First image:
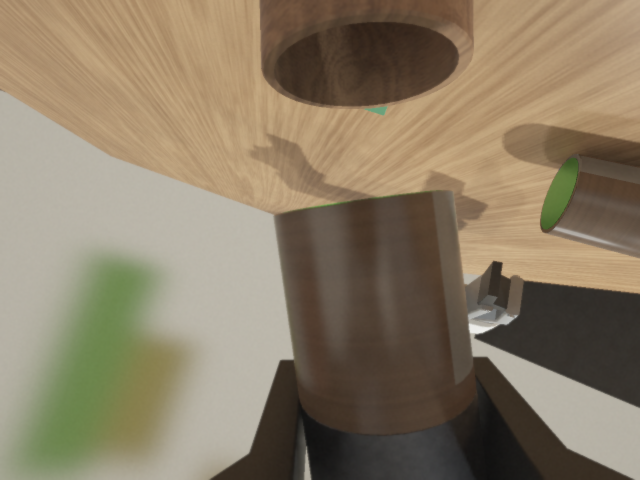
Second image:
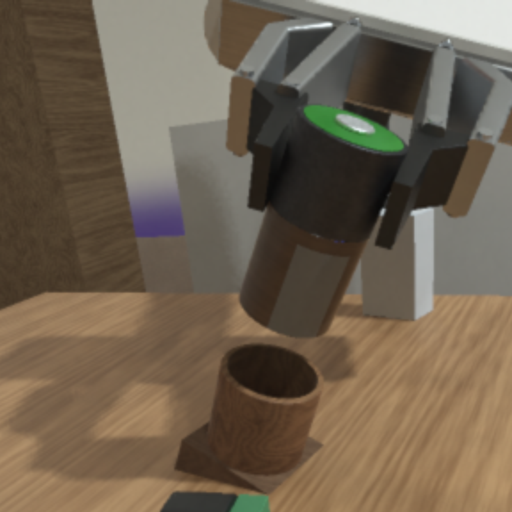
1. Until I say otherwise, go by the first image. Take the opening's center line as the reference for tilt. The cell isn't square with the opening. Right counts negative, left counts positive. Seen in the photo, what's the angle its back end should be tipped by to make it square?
6.3°

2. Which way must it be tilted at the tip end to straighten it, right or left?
right

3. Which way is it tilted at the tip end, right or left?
left

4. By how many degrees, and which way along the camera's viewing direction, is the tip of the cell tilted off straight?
2.7° toward the camera

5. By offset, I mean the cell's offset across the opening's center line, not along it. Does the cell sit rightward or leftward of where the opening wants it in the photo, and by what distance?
Leftward, 1.1 mm

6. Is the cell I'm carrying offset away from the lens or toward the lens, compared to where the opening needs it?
It's offset toward the lens.
